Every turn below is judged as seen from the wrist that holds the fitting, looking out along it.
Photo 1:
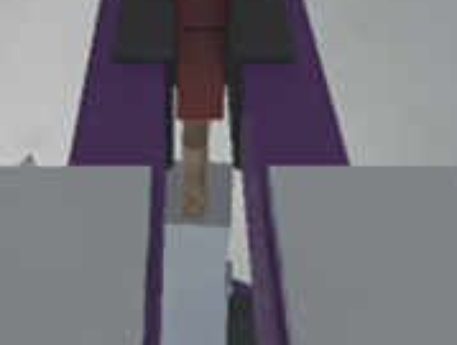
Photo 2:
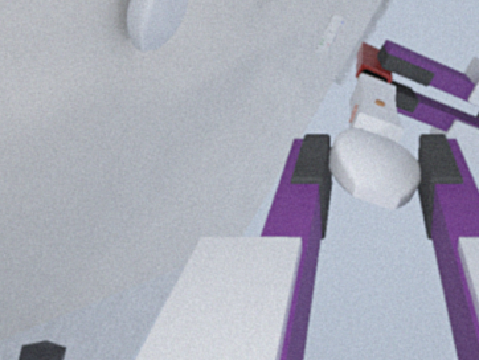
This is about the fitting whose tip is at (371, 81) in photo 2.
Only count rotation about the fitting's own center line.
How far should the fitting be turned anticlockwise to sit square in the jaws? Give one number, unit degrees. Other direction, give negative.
22
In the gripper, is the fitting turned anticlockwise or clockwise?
Clockwise
